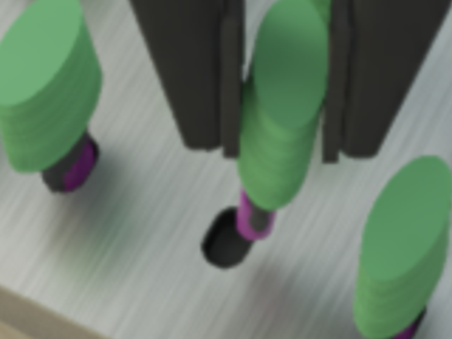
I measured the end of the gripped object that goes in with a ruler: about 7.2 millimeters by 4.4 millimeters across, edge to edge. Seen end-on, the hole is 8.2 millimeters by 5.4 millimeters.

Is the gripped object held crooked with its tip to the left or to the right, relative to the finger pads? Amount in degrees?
5 degrees left

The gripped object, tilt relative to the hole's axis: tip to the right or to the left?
Left

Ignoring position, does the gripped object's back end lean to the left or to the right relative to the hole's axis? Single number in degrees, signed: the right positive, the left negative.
8

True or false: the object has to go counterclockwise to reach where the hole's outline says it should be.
False.

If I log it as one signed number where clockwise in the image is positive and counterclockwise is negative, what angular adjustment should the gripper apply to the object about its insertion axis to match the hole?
25°

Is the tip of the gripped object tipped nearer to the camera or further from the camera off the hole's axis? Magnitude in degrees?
2 degrees nearer

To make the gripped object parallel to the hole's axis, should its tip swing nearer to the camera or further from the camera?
Further

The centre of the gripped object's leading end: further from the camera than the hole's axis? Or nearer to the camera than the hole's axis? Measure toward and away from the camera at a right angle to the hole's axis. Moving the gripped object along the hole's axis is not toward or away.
Nearer

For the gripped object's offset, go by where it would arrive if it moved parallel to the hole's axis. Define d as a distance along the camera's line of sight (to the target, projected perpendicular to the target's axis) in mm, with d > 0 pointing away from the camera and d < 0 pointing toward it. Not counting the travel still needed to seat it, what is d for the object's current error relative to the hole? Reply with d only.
-2
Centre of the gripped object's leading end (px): [255, 215]
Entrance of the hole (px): [230, 237]
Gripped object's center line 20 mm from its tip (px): [274, 134]
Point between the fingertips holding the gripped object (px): [282, 112]
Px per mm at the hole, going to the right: 7.9
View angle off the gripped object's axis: 27 degrees
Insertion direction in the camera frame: [0.02, 0.41, 0.91]
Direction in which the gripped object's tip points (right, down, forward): [-0.12, 0.45, 0.88]
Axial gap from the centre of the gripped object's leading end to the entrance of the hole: 1.1 cm
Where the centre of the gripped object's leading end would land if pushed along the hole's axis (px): [259, 250]
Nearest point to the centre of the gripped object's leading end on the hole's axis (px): [225, 200]
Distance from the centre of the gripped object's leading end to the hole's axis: 0.4 cm
